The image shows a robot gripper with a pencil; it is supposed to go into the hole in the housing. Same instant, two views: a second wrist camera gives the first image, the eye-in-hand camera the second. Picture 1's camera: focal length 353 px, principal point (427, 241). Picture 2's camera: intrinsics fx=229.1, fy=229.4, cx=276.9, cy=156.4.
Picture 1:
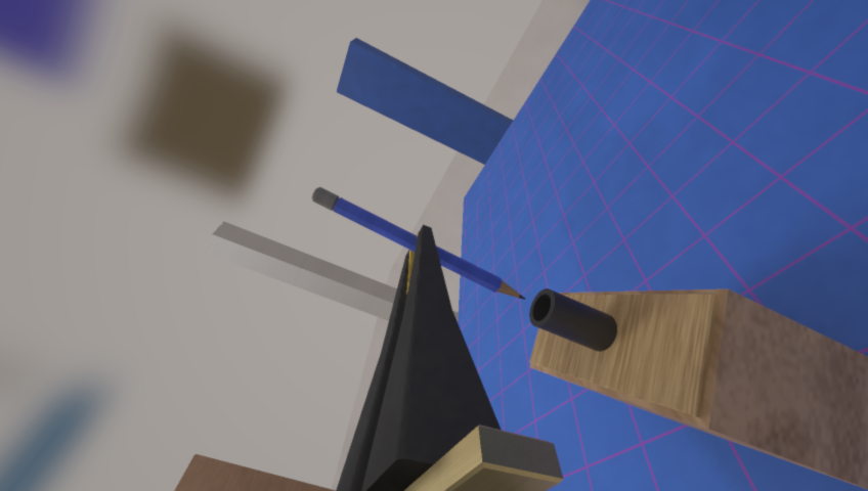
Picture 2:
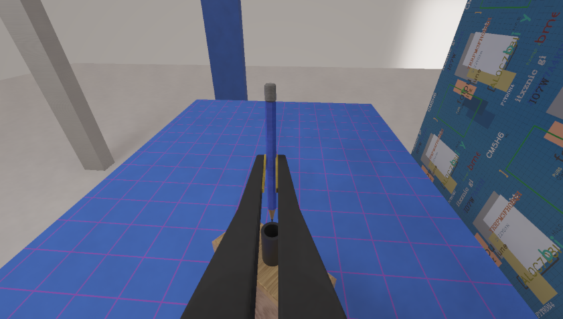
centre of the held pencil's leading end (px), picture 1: (525, 298)
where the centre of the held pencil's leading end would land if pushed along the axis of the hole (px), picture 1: (541, 305)
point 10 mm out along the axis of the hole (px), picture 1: (523, 299)
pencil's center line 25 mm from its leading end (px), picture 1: (478, 275)
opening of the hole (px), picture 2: (272, 230)
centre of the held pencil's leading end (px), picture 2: (272, 222)
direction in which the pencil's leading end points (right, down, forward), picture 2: [0.00, 0.90, 0.43]
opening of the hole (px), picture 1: (541, 307)
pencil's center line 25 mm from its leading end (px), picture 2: (271, 196)
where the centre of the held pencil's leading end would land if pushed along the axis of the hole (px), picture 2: (272, 229)
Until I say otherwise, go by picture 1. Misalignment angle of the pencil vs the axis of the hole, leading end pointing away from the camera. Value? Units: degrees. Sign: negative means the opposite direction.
-5
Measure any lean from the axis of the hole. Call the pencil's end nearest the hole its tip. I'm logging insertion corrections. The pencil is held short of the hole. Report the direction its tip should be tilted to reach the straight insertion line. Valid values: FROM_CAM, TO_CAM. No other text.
FROM_CAM
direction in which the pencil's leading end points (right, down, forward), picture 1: [0.89, 0.45, 0.10]
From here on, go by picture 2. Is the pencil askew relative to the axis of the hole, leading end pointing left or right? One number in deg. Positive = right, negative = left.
0
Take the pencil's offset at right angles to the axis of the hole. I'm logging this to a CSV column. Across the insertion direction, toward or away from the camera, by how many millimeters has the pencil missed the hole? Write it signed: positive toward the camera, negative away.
-1
